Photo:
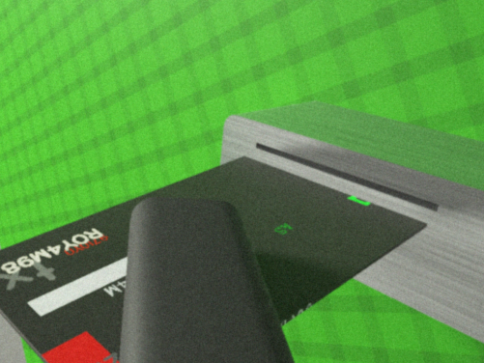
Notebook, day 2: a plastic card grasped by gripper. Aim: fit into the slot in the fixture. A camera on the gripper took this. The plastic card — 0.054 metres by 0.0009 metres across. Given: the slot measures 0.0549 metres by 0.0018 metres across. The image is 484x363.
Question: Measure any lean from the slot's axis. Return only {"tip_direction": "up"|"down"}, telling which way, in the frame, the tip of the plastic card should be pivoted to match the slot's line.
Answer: {"tip_direction": "down"}
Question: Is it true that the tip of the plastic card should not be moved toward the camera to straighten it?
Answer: Yes
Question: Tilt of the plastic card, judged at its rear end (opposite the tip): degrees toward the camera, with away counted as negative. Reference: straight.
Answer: -3°
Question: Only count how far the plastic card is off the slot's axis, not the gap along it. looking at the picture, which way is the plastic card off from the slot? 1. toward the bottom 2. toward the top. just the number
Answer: 1
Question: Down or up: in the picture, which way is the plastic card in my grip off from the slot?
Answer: down
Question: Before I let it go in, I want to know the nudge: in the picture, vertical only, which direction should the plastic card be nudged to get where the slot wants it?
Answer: Up
